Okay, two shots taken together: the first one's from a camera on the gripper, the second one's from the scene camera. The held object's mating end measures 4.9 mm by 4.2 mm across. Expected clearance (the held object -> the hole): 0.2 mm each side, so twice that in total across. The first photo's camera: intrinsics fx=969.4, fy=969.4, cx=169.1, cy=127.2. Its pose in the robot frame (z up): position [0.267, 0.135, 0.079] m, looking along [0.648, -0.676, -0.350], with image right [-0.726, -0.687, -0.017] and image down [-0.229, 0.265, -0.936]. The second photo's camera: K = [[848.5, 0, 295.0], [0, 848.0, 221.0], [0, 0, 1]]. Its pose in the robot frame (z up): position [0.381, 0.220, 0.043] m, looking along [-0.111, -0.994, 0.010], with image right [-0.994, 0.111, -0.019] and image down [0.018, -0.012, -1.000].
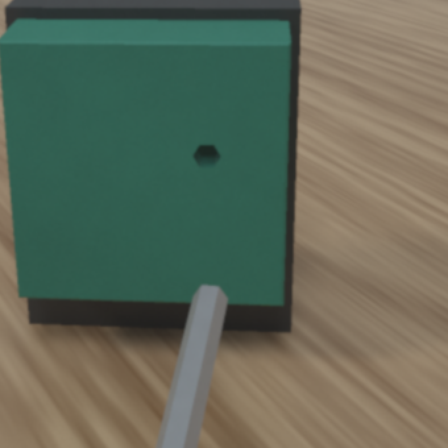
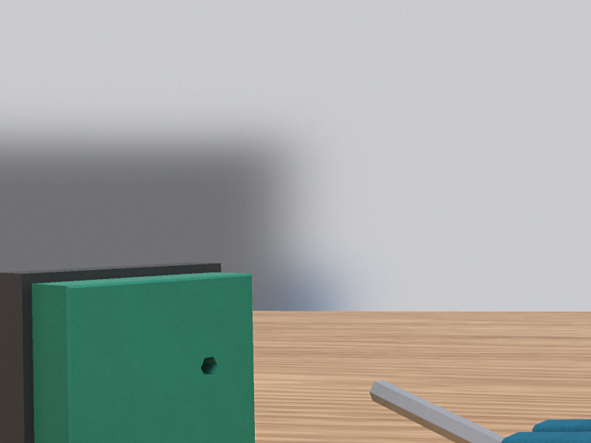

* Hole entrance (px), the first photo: [206, 156]
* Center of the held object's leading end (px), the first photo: [211, 295]
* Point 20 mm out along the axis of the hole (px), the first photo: [200, 200]
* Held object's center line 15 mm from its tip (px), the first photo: [192, 375]
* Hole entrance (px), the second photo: [209, 366]
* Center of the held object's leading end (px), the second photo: [376, 389]
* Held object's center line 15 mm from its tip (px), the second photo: [429, 415]
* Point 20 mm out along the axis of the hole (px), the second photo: [263, 375]
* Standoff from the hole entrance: 51.2 mm
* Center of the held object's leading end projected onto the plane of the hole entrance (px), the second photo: [219, 365]
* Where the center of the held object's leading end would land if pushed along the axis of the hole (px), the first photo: [224, 157]

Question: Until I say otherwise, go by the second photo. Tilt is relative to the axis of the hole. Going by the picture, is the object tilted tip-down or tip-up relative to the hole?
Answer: tip-up

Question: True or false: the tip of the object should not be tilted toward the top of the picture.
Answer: True

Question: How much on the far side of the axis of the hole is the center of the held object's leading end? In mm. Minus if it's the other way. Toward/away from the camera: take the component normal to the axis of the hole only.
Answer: 3.2

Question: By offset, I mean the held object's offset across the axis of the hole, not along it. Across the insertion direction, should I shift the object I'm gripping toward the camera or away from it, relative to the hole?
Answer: I should shift it toward the camera.

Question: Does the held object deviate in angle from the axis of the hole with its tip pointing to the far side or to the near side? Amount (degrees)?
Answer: 3 degrees to the far side

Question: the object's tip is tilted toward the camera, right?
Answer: no

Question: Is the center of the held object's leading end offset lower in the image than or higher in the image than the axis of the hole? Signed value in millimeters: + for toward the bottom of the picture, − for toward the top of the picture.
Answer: -0.7

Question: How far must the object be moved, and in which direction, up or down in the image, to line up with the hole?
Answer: 0.7 mm down

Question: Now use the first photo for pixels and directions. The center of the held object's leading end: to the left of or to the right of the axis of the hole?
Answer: Right

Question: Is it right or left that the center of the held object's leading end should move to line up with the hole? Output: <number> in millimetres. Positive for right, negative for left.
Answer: -3.2
